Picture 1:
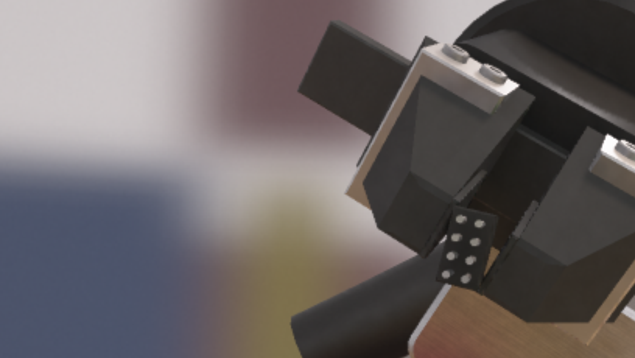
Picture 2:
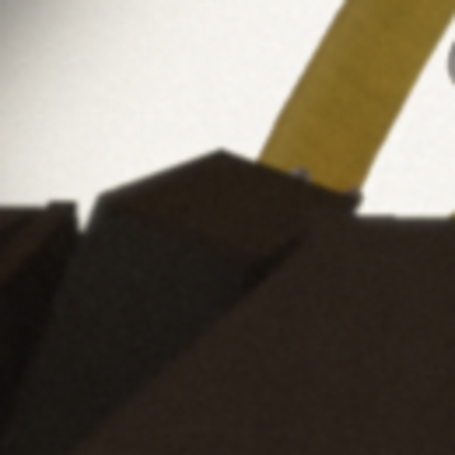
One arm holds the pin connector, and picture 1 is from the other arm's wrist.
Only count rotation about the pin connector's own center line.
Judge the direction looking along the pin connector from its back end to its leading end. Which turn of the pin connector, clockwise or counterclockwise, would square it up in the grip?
Counterclockwise
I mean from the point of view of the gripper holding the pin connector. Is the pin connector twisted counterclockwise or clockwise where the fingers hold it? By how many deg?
Clockwise, 18°
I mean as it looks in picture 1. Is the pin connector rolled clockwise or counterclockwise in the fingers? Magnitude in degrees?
Counterclockwise, 18°
